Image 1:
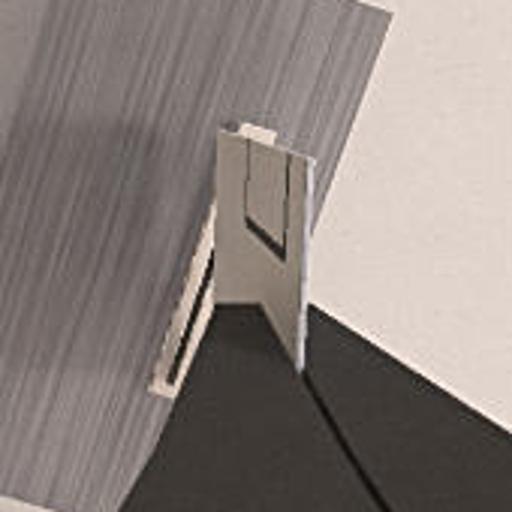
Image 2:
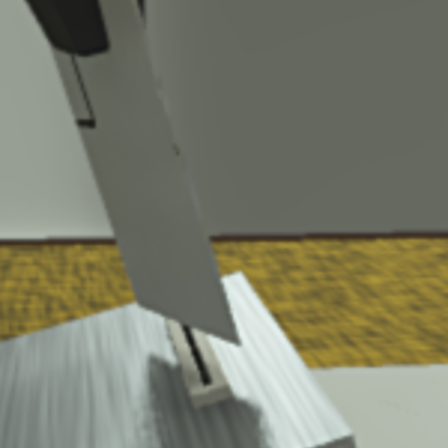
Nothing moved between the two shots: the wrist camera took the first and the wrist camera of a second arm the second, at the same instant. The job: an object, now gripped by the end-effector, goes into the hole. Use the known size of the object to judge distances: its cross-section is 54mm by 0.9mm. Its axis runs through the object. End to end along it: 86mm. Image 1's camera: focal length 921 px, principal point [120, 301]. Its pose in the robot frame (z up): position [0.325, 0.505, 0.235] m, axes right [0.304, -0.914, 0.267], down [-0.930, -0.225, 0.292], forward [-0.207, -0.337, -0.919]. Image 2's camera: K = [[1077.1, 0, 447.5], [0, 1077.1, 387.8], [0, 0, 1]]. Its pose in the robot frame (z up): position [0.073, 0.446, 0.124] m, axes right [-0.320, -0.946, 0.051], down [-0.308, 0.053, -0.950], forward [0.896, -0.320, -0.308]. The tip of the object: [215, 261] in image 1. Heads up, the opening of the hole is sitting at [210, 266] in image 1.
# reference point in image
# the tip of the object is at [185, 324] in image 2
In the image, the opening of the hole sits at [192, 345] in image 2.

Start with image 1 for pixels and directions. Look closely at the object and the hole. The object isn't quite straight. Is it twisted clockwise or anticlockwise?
anticlockwise
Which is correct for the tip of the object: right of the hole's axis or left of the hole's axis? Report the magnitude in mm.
0 mm
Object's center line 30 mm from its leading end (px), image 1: [234, 292]
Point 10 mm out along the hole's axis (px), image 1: [215, 275]
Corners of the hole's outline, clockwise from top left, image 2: [176, 315], [184, 313], [212, 382], [203, 385]
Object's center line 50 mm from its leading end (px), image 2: [108, 87]
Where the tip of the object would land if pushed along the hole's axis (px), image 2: [191, 343]
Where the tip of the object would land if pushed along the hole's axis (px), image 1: [213, 258]
